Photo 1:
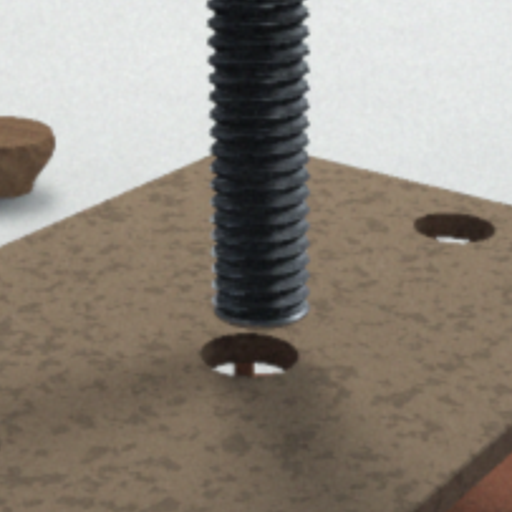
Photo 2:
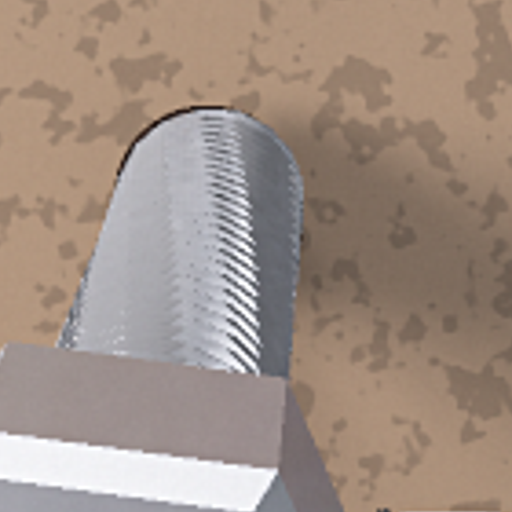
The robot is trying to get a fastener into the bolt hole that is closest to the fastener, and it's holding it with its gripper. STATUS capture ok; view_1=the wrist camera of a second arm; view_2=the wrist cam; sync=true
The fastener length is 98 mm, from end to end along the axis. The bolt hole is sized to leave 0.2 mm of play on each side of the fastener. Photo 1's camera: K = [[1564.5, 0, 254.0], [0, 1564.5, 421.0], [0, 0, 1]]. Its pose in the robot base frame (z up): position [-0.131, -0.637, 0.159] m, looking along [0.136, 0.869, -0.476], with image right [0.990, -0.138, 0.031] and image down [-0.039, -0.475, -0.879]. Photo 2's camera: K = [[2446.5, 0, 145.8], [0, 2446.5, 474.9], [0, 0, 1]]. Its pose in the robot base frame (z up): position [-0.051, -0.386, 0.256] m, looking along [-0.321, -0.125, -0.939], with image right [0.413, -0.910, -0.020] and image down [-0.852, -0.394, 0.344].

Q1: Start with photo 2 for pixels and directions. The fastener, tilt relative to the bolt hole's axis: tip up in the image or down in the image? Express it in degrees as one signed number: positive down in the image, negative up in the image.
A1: -1
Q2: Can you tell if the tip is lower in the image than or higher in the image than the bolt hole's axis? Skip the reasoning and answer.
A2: Higher
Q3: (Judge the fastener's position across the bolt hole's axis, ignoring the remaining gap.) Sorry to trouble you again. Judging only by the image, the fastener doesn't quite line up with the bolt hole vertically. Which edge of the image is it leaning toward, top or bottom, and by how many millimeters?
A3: Top, 2 mm
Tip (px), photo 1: (260, 312)
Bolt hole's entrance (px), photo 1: (249, 354)
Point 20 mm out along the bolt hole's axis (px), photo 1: (253, 240)
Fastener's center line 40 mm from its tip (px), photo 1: (258, 66)
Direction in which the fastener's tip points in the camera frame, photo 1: [0.01, 0.90, 0.43]
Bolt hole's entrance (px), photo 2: (207, 197)
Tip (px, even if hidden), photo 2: (212, 198)
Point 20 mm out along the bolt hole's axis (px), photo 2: (207, 256)
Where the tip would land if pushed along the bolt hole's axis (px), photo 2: (212, 178)
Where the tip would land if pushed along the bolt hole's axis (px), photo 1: (259, 353)
